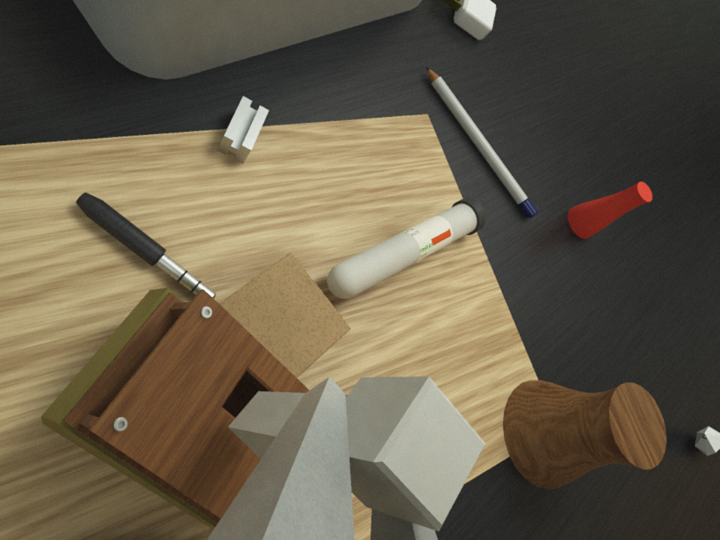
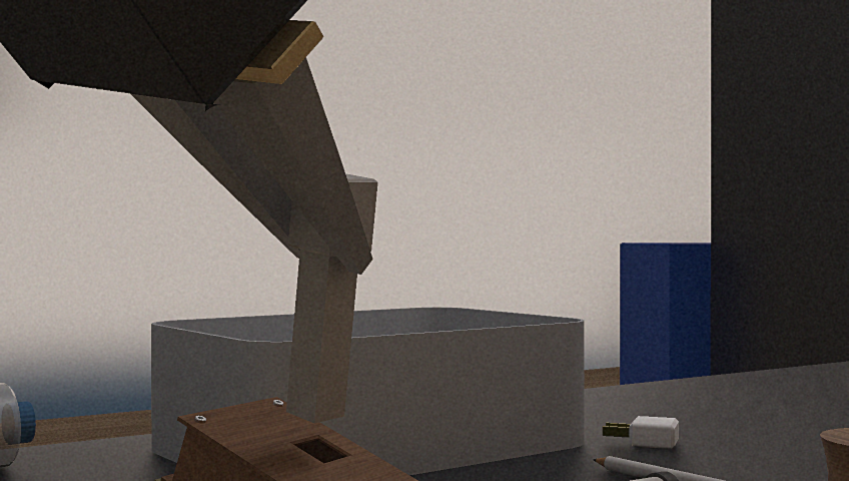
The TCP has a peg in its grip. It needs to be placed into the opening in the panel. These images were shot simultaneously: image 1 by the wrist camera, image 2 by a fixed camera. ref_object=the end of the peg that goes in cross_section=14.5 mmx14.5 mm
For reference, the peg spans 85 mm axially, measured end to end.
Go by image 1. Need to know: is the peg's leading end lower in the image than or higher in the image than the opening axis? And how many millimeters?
6.8 mm lower
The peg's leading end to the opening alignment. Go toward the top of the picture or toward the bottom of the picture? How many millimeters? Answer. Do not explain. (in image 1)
6.8 mm up
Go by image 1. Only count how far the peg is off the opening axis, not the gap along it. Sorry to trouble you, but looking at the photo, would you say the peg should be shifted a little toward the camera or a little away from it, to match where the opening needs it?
away
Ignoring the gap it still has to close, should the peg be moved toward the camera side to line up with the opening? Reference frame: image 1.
No
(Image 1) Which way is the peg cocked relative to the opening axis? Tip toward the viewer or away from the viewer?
Away
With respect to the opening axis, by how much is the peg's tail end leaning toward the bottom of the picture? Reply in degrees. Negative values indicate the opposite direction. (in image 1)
-1
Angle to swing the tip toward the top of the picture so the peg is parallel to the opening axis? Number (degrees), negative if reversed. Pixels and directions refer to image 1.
1
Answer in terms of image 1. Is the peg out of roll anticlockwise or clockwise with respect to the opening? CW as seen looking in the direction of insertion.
Clockwise
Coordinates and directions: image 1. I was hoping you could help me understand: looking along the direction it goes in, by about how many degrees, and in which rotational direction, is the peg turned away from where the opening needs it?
7° clockwise
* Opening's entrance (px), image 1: [249, 400]
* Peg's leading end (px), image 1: [258, 423]
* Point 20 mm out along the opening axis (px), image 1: [284, 406]
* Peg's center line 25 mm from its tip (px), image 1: [294, 429]
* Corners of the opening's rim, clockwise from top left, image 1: [247, 370], [274, 394], [252, 431], [223, 407]
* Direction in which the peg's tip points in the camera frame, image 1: [-0.56, 0.17, 0.81]
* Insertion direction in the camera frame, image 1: [-0.71, 0.08, 0.70]
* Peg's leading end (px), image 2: [315, 414]
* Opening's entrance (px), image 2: [321, 448]
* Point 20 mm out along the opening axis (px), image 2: [336, 398]
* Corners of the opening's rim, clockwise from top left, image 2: [292, 442], [318, 436], [349, 454], [323, 461]
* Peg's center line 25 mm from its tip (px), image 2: [321, 345]
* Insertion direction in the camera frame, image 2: [-0.29, 0.94, 0.19]
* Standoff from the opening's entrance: 14.4 mm
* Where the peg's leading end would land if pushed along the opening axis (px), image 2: [304, 450]
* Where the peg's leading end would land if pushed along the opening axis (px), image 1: [234, 418]
